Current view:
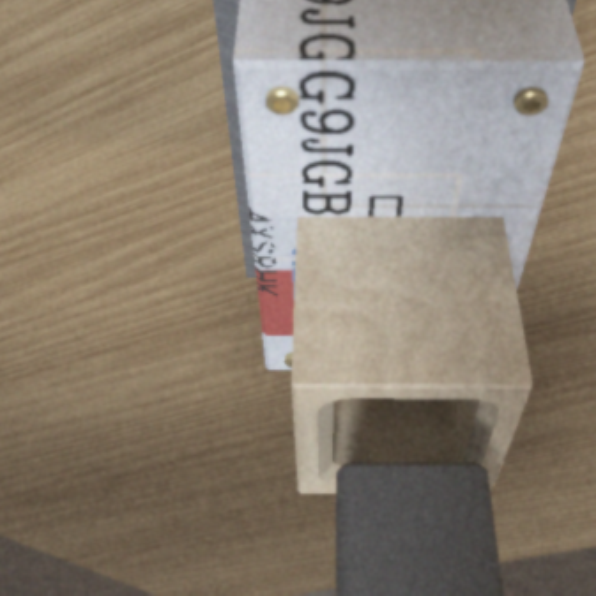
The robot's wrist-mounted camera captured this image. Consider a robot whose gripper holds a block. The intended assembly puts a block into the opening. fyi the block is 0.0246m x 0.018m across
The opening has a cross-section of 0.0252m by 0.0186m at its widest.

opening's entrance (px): [402, 446]
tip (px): [406, 496]
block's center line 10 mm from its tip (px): [411, 585]
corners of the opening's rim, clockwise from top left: [333, 405], [485, 405], [462, 481], [332, 481]
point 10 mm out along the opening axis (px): [407, 528]
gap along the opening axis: 6.3 mm
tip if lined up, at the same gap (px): [405, 496]
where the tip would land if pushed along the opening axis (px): [403, 446]
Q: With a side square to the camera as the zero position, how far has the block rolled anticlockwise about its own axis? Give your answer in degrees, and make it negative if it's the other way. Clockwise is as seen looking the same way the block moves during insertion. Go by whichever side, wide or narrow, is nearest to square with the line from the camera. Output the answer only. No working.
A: -5.0
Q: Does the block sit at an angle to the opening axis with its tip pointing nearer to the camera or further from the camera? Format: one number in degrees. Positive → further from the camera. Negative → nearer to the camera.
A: -0.2
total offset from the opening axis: 0.1 mm
